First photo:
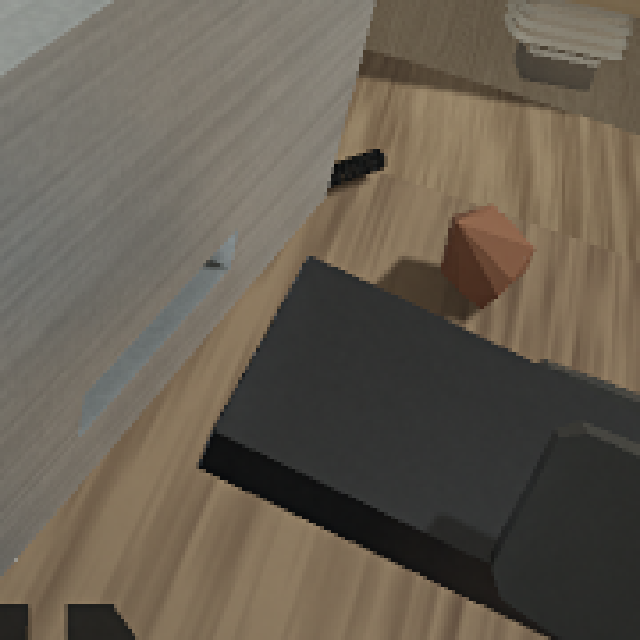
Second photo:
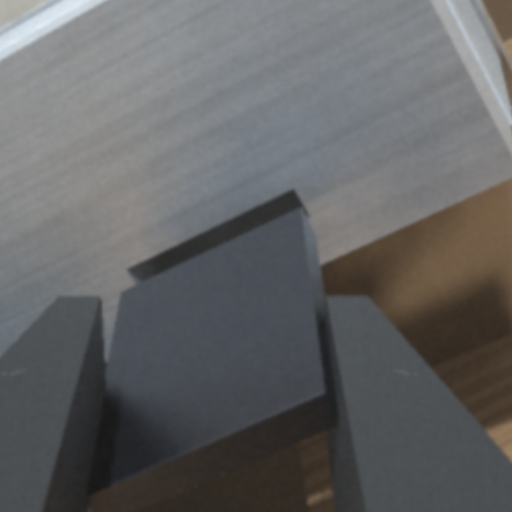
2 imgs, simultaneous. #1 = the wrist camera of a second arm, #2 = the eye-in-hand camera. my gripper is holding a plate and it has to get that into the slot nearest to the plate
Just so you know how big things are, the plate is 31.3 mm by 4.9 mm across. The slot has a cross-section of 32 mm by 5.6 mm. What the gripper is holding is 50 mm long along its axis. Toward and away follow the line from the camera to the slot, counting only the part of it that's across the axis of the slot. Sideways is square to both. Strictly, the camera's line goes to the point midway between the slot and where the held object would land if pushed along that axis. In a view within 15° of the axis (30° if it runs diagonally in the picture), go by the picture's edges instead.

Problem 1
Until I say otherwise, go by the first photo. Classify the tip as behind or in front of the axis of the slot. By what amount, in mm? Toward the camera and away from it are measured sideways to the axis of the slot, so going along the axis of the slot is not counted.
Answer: 1 mm behind
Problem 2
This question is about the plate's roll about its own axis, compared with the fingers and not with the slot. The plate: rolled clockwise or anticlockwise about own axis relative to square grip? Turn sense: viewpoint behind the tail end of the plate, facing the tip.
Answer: anticlockwise
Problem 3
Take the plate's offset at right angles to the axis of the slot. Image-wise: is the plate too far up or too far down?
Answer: Too far up
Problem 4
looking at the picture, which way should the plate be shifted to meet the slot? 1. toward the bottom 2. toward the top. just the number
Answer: 1
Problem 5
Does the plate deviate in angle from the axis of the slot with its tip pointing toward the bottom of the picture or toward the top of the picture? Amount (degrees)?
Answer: 0.1° up
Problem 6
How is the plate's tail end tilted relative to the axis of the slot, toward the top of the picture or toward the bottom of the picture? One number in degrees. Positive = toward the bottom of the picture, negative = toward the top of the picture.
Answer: 0.1
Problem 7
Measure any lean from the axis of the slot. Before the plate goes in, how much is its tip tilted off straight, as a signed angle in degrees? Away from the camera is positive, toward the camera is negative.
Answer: -8.9°
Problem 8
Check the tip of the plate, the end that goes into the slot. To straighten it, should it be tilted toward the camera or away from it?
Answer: Away from it
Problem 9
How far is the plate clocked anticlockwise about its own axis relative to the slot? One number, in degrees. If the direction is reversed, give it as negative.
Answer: -2.8
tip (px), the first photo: (257, 351)
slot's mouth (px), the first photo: (164, 325)
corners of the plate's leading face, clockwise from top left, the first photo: (308, 254), (293, 289), (195, 467), (211, 429)
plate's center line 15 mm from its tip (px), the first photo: (396, 418)
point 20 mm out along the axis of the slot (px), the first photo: (349, 412)
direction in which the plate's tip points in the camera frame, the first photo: [-0.89, -0.43, 0.15]
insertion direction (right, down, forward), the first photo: [-0.85, -0.43, 0.30]
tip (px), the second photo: (217, 262)
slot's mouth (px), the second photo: (216, 244)
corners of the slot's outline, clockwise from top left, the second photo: (125, 269), (293, 188), (311, 217), (143, 296)
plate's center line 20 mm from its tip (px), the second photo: (215, 328)
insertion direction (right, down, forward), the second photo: [0.15, -0.35, 0.92]
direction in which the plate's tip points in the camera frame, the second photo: [0.00, -0.38, 0.92]
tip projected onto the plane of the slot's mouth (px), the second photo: (226, 238)
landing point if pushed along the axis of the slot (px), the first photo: (174, 313)
